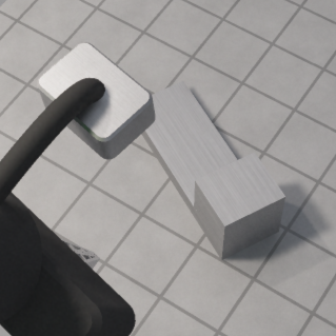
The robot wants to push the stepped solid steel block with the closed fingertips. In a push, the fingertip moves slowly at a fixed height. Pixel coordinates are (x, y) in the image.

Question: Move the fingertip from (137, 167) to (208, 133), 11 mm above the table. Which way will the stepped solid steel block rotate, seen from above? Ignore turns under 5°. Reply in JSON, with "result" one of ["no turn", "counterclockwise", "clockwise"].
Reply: {"result": "clockwise"}
